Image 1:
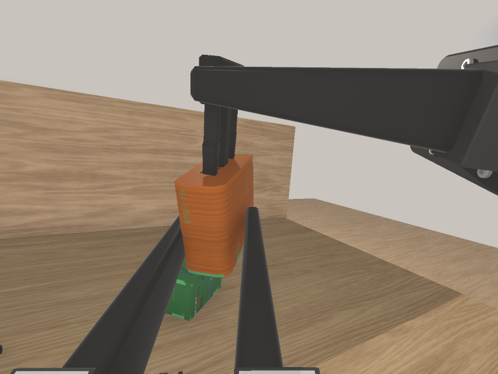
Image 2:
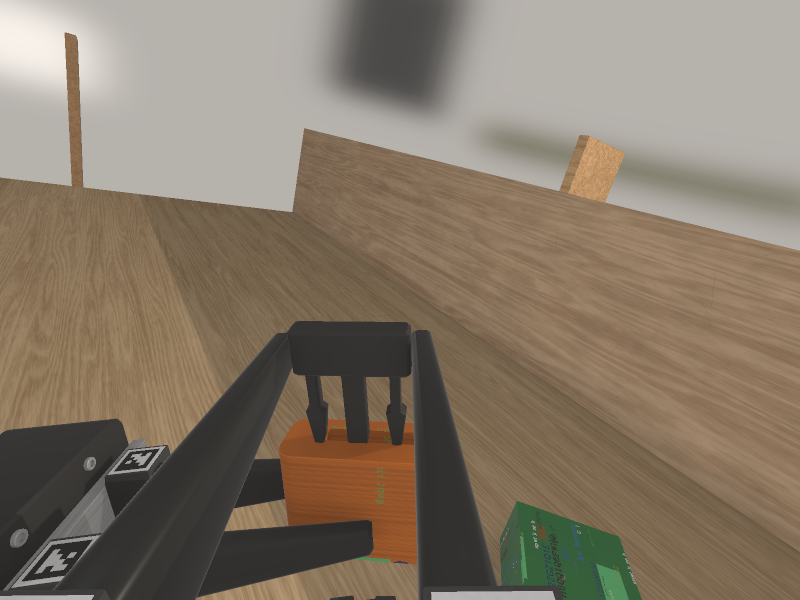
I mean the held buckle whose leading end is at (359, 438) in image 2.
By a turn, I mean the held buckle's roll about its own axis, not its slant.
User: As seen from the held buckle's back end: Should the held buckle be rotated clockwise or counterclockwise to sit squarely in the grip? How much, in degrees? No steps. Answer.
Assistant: 4 degrees counterclockwise

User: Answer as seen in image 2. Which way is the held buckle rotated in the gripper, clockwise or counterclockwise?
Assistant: Clockwise
